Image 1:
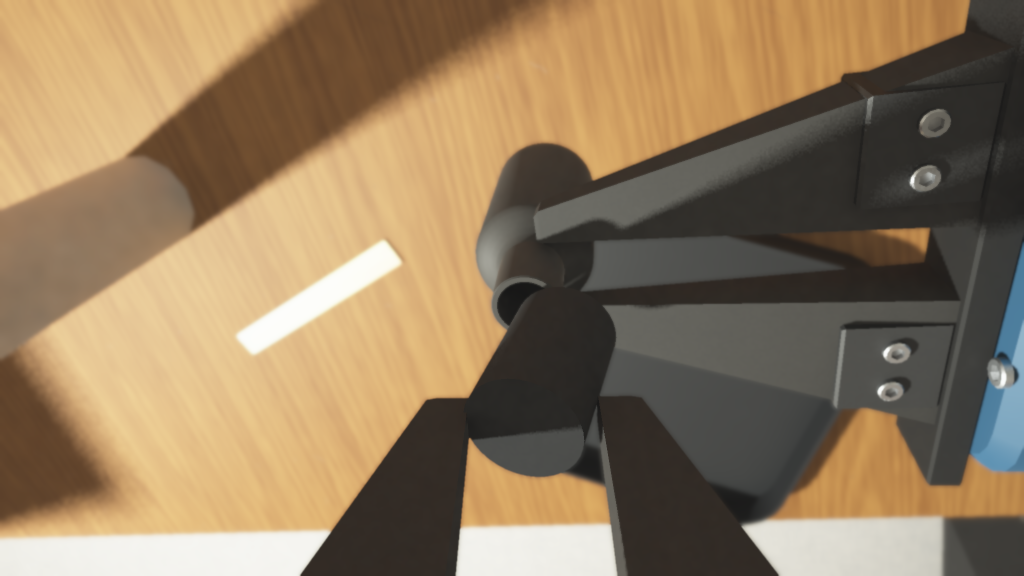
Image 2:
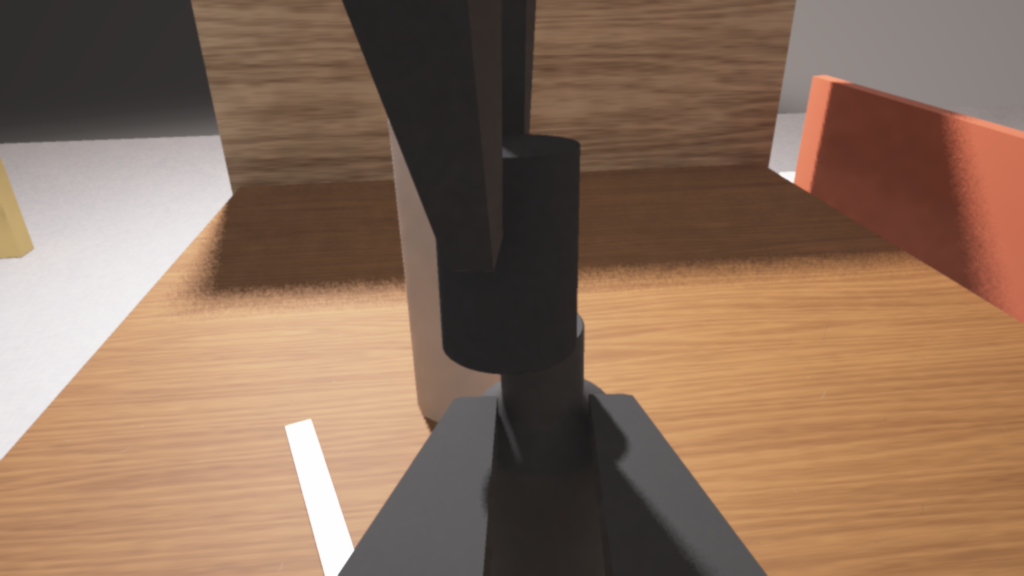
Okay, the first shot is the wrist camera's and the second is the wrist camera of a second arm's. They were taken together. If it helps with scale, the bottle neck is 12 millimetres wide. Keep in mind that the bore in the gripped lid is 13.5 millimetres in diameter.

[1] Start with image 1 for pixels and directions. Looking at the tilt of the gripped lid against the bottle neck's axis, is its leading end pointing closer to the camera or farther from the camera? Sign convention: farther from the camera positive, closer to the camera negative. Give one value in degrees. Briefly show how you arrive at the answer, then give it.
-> Leading end at (565, 330)
20 mm back along its center line: (532, 406)
If it were straight, that would be at (560, 410)
The difference has a component of 1.9 px farther from the camera
At about 5.5 px/mm, that's 1.9 / 5.5 = 0.3 mm
Its rear end leans asin(0.3 / 20) = 1° that way, so its leading end points closer to the camera
Answer: -1
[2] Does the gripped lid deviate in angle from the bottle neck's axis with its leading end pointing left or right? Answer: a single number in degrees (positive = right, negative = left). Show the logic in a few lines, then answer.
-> Leading end at (565, 330)
20 mm back along its center line: (532, 406)
If it were straight, that would be at (560, 410)
The difference has a component of 28.6 px left
At about 7.16 px/mm, that's 28.6 / 7.16 = 4.0 mm
Its rear end leans asin(4.0 / 20) = 12° that way, so its leading end points right
Answer: 12
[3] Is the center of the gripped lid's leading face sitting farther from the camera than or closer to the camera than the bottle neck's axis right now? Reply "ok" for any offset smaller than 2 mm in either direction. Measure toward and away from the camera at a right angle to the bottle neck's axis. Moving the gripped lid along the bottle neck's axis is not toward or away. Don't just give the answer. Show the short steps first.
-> Image 1: leading end at (565, 330), bottle neck at (525, 307)
Image 2: leading end at (509, 343), bottle neck at (540, 324)
Let g be the gap along the axis, d the offset away from image 1's camera, and s the offset to the right in image 1
s ≈ 7.0 mm
In image 1 it looks 2.7 mm out along the axis: 0.53 g + 0.85 d - 0.05 s = 2.7
In image 2 it looks -2.2 mm out along the axis: 0.81 g + 0.13 d - 0.57 s = -2.2
Solving: g = 1.8 mm, d = 2.5 mm
Answer: Farther
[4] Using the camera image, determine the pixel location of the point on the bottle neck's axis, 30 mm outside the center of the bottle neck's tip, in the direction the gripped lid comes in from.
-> (505, 431)
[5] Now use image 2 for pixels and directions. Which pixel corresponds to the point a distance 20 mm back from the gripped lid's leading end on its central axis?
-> (505, 187)
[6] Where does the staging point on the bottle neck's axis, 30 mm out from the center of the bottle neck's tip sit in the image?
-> (533, 106)
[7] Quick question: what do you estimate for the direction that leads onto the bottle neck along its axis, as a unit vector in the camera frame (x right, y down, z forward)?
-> [0.05, 0.84, 0.53]
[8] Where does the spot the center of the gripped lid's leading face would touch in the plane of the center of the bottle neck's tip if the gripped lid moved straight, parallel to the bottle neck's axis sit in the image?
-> (510, 354)
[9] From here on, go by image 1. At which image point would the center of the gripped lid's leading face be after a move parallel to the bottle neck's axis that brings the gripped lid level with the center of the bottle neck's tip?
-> (565, 324)
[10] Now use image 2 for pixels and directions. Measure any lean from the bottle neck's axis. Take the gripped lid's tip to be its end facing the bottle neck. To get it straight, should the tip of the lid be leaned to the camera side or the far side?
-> Lean it 11° to the far side.
